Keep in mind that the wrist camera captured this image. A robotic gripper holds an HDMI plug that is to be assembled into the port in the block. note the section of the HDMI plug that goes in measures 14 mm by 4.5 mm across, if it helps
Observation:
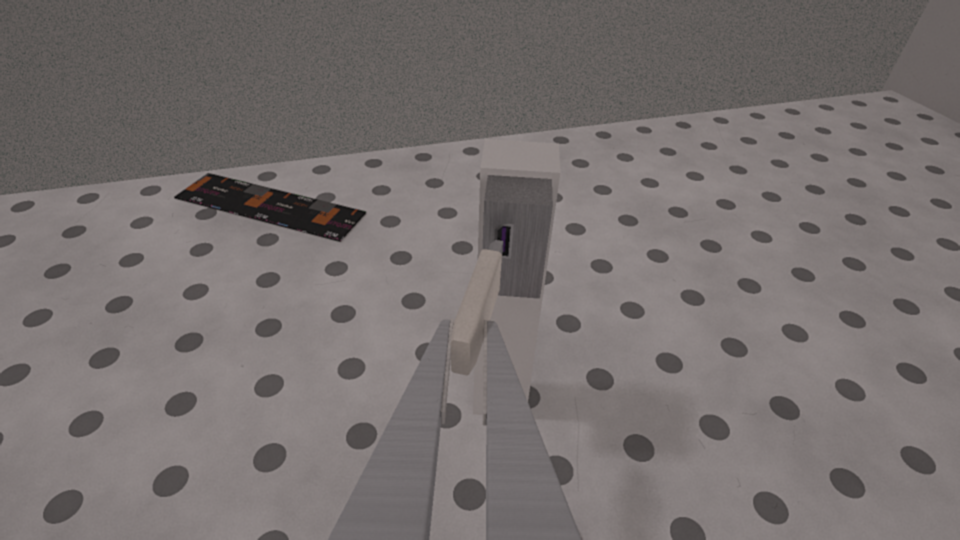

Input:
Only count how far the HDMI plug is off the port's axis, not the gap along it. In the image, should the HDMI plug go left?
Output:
No

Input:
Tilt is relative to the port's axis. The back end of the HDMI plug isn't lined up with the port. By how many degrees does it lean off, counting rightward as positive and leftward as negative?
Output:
-9.0°

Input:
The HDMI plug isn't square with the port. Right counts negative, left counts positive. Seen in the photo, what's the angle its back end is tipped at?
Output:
9.0°

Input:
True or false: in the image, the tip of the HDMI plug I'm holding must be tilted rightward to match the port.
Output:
False
